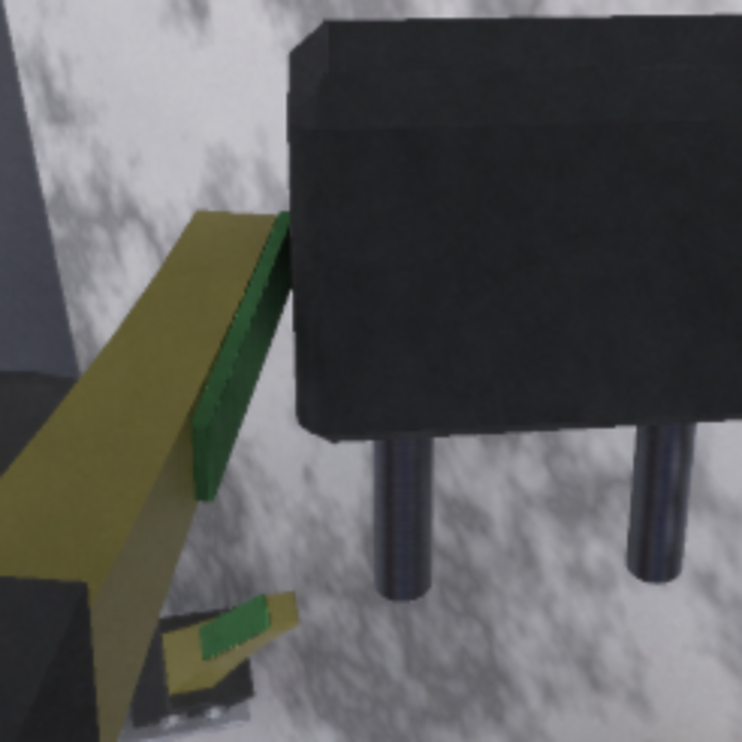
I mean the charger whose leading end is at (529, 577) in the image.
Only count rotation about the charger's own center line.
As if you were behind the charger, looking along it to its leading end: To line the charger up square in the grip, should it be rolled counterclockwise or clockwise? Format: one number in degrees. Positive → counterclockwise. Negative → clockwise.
-10
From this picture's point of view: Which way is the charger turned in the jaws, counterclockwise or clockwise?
Counterclockwise
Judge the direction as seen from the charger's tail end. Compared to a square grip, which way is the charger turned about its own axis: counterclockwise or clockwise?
Counterclockwise
